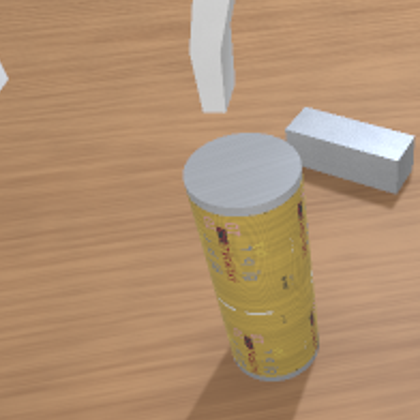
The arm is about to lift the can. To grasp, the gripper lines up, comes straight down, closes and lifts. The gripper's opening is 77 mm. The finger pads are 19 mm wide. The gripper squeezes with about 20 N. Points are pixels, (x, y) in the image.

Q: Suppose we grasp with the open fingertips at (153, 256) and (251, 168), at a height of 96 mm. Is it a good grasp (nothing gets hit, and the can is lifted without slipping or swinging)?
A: No
